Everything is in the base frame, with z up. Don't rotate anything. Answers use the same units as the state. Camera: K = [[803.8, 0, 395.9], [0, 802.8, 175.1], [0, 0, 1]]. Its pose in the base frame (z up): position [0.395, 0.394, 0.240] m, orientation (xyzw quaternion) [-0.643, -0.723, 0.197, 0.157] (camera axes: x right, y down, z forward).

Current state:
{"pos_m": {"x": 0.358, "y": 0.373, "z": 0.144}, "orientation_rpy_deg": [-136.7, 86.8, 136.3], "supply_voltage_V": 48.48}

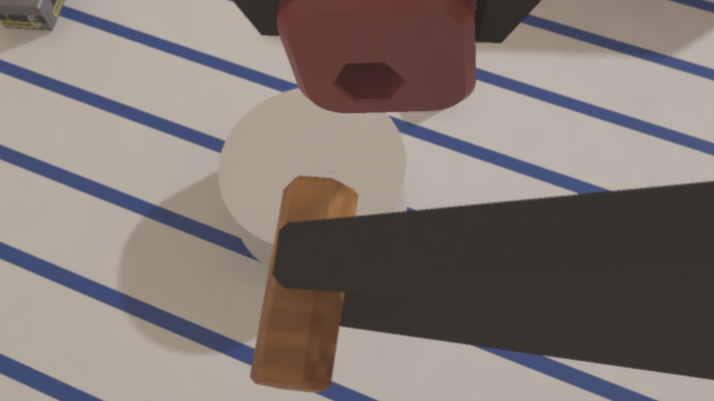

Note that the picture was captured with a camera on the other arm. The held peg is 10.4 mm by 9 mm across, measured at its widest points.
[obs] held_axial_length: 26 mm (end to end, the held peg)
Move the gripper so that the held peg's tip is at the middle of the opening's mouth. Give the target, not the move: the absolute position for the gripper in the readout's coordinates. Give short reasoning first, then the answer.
Now at {"x": 0.358, "y": 0.373, "z": 0.144}
Move by {"x": -0.021, "y": 0.003, "z": -0.005}
x: 0.358 - 0.021 = 0.337
y: 0.373 + 0.003 = 0.376
z: 0.144 - 0.005 = 0.139
So: {"x": 0.337, "y": 0.376, "z": 0.139}
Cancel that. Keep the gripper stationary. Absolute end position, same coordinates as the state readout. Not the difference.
{"x": 0.358, "y": 0.373, "z": 0.144}
